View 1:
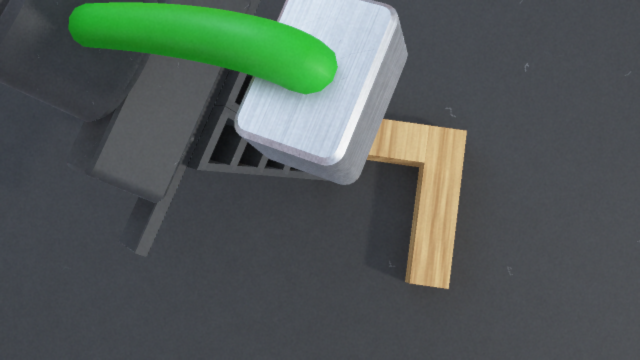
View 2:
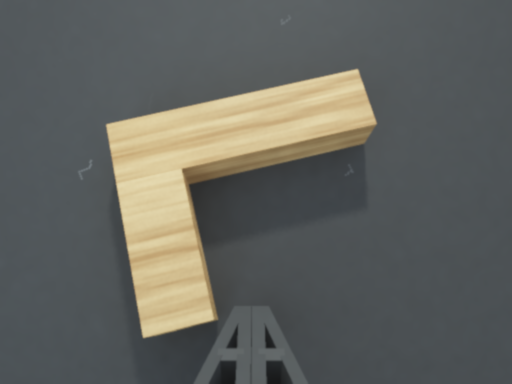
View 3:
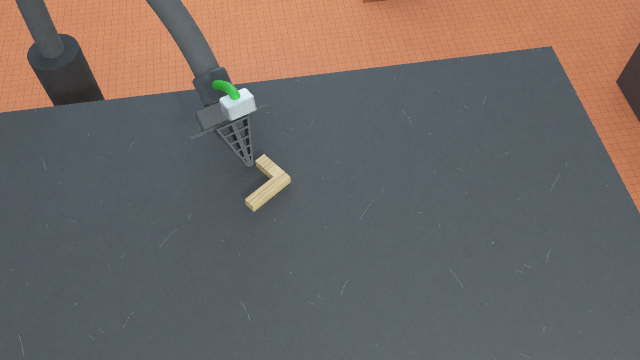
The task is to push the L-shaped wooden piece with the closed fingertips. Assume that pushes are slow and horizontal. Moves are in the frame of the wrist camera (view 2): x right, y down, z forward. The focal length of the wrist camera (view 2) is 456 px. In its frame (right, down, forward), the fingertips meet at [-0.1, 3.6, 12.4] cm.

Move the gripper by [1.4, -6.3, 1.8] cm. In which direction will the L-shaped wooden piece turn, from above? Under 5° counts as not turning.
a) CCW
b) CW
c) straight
a
